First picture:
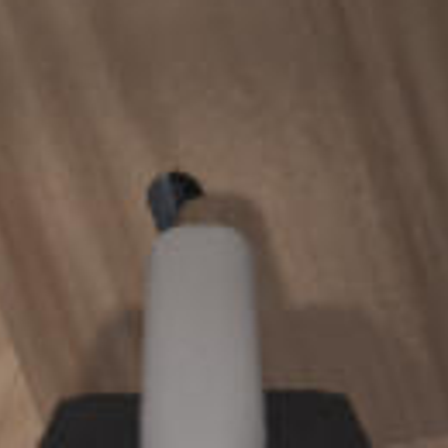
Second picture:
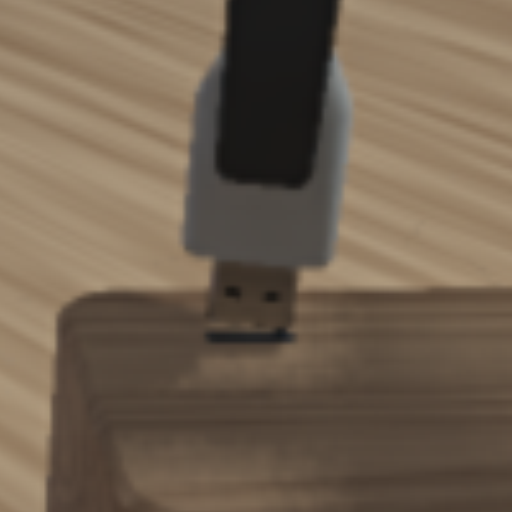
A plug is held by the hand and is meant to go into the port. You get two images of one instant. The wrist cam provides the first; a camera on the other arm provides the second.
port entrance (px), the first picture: (190, 239)
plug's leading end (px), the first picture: (200, 261)
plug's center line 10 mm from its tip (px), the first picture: (202, 373)
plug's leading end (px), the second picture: (249, 321)
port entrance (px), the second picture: (250, 336)
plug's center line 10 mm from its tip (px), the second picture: (260, 223)
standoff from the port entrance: 1.8 mm
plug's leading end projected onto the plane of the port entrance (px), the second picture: (247, 338)
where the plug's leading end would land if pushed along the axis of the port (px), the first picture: (200, 243)

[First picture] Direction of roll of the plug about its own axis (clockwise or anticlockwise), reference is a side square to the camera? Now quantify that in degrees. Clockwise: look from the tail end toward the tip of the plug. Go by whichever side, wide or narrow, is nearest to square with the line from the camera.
0.0°

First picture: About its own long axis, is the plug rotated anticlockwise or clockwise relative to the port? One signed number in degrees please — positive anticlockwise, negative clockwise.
-16.0

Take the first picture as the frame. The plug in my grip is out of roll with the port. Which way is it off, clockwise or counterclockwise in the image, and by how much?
Clockwise, by 16.0°.

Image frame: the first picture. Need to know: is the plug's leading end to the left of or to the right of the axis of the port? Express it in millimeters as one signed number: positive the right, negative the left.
0.6
